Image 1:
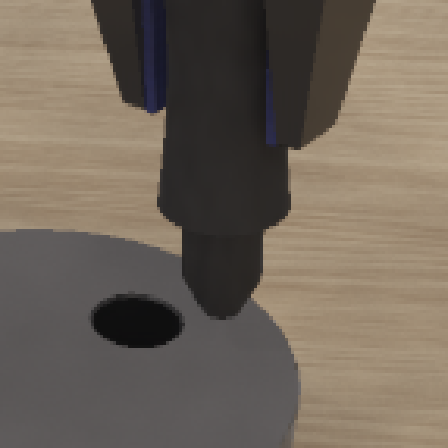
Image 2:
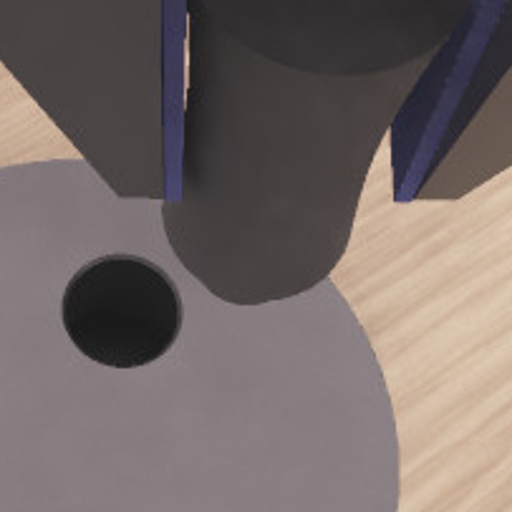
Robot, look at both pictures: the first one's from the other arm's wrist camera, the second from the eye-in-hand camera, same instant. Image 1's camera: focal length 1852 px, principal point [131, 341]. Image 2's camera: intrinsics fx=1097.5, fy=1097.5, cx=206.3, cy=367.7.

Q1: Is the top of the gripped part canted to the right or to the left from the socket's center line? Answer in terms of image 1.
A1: Left
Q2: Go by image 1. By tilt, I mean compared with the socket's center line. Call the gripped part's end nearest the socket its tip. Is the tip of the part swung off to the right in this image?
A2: Yes.
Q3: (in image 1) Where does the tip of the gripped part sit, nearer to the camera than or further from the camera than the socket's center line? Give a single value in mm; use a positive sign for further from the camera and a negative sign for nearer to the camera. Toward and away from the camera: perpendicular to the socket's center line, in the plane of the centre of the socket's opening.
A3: -4.6
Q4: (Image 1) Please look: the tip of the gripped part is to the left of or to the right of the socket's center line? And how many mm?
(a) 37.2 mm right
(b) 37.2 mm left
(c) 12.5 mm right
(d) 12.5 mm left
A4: c
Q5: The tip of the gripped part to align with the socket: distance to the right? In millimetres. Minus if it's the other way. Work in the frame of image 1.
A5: -12.5
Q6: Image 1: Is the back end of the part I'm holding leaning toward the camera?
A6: No.
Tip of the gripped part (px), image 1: [221, 308]
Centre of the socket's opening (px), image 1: [137, 320]
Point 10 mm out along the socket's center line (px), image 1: [141, 265]
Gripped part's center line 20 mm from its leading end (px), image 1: [224, 190]
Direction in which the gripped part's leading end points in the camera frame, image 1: [0.00, 0.84, 0.55]
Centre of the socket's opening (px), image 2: [122, 310]
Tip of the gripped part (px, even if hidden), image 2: [240, 274]
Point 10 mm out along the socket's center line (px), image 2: [130, 280]
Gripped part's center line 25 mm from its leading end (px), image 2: [266, 179]
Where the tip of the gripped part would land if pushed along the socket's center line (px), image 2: [229, 295]
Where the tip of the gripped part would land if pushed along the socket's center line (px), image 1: [216, 345]
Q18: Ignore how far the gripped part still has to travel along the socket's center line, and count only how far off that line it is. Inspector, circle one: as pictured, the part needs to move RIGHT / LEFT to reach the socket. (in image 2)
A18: Left
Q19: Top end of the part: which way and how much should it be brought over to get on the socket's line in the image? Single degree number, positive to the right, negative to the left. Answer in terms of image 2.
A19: 4°
